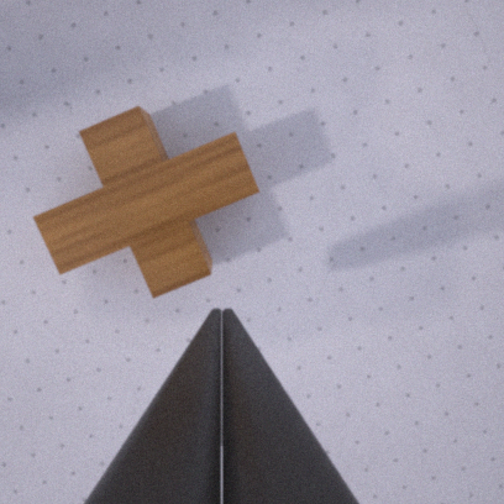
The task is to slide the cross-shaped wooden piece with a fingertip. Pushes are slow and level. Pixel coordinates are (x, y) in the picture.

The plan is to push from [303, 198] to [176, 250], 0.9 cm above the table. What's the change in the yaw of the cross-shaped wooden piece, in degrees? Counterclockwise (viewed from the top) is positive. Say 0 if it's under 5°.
-21
